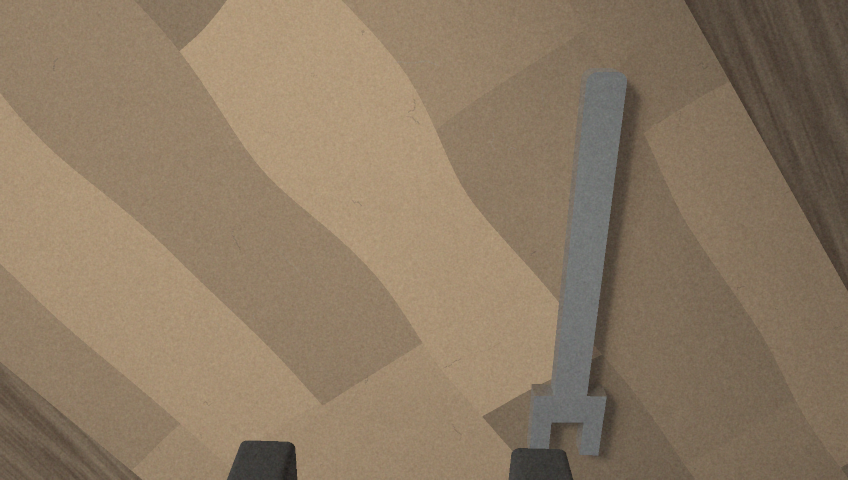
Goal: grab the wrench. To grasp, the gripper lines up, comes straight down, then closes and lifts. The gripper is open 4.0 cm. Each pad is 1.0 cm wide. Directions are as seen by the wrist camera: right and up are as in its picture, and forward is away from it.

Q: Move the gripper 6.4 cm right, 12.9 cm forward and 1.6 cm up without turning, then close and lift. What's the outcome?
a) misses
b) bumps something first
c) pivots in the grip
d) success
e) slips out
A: d

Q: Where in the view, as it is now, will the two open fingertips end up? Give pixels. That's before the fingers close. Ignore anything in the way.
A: [526, 309] and [629, 312]

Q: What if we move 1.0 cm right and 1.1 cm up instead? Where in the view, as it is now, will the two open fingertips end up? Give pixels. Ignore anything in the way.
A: [350, 410] and [561, 416]

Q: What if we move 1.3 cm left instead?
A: [225, 467] and [437, 473]
